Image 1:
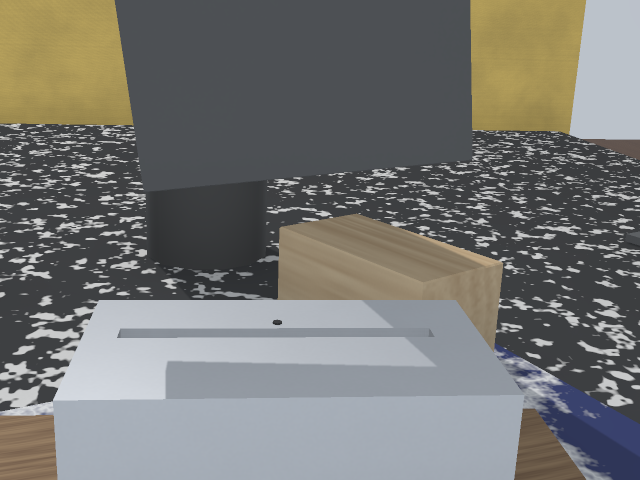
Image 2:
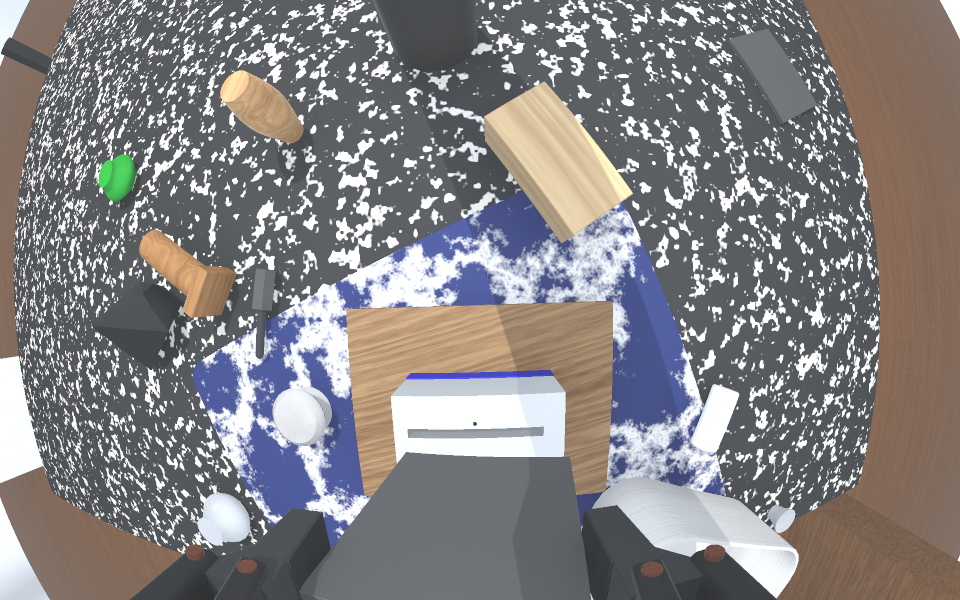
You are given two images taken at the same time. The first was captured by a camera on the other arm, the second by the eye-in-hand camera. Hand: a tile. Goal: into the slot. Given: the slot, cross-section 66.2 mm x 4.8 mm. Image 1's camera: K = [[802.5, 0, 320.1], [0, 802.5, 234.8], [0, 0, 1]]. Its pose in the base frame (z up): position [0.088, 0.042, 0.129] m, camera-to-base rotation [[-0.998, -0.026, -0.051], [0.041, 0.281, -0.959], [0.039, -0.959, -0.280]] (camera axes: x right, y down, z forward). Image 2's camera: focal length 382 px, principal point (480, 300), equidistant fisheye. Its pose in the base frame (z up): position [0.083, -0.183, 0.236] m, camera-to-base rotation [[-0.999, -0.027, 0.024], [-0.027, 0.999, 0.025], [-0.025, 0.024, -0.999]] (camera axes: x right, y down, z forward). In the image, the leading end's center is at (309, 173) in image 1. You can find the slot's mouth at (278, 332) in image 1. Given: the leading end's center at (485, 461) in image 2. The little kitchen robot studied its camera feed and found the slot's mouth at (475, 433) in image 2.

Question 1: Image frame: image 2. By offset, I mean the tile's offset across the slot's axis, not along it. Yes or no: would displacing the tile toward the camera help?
No
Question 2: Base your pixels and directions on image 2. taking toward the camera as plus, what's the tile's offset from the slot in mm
+1.7 mm
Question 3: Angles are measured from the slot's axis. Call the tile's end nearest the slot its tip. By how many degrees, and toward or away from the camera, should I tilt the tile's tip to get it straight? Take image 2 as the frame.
2 degrees, away from the camera.
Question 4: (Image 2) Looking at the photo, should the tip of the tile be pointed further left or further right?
It should be pointed further left.
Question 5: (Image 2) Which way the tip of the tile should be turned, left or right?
It should be turned to the left.
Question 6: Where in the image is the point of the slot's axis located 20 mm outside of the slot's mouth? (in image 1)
(280, 242)
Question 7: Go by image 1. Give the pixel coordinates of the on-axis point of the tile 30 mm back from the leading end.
(297, 20)
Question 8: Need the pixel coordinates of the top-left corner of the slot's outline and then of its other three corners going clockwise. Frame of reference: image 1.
(120, 328), (429, 327), (434, 336), (116, 337)
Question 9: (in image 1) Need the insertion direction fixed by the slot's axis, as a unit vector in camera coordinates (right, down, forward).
[-0.04, 0.96, 0.28]
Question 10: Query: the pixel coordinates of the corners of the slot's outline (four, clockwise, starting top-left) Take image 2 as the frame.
(407, 428), (543, 426), (543, 435), (408, 437)
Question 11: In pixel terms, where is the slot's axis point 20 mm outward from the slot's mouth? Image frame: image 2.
(473, 450)
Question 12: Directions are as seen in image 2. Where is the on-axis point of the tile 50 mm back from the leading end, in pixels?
(463, 538)
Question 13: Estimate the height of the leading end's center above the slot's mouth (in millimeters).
34.1 mm
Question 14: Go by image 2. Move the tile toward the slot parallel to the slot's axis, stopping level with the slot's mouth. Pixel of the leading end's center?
(486, 431)
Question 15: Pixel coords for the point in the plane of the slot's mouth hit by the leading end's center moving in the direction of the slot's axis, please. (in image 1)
(304, 330)
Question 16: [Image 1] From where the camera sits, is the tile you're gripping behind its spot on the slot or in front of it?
Behind
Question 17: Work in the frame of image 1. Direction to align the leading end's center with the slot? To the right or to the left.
left
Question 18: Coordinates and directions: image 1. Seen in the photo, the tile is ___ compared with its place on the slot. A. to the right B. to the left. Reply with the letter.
A
